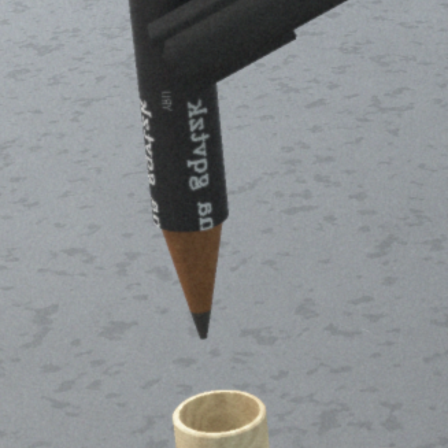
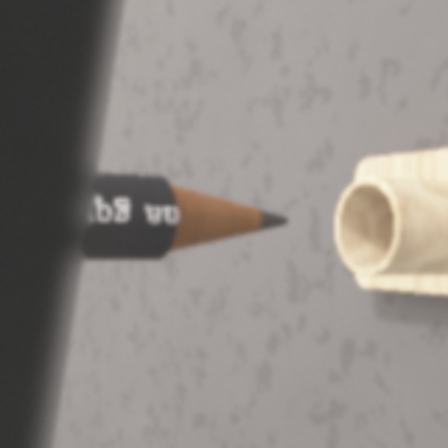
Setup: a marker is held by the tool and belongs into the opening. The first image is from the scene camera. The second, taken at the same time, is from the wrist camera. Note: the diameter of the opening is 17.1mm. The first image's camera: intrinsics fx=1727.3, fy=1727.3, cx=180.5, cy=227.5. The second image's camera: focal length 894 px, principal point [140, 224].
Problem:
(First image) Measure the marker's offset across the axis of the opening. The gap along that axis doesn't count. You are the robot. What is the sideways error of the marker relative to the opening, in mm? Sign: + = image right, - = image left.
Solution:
-1.7 mm
